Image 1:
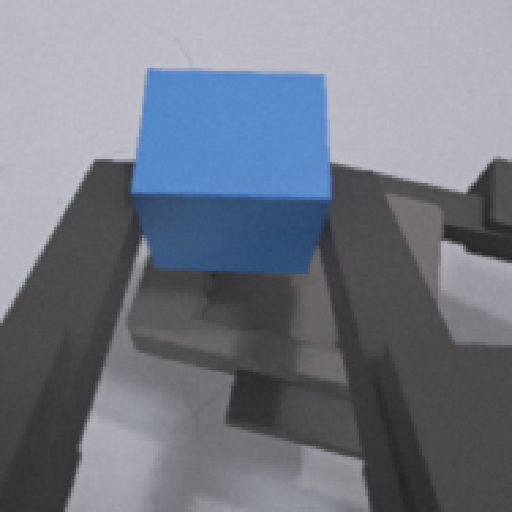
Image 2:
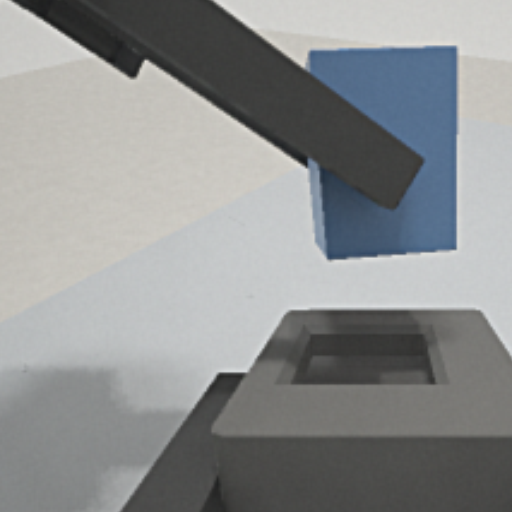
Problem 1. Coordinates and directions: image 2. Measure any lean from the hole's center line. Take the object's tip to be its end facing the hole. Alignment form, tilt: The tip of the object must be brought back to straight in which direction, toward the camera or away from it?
The tip must be brought back 2° away from the camera.
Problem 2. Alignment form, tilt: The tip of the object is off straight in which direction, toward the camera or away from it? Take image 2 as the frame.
The tip is off straight by 2° toward the camera.
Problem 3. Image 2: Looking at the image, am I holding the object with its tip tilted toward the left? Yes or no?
No
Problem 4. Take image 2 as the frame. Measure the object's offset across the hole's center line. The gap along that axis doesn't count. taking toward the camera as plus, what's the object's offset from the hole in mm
-14.5 mm
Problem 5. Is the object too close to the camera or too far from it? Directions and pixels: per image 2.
Too far
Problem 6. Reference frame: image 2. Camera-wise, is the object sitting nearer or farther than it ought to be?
farther
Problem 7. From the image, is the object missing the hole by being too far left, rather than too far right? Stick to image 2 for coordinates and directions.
No
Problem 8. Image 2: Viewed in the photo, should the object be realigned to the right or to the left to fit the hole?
Left
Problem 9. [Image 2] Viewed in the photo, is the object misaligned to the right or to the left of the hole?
Right
